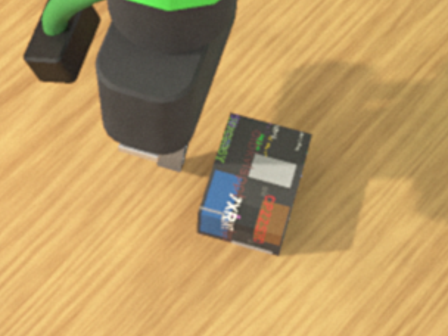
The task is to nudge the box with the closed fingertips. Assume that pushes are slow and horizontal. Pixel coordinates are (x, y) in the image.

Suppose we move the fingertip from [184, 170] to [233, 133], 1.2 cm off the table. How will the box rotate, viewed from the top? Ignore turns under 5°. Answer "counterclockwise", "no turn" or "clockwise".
clockwise
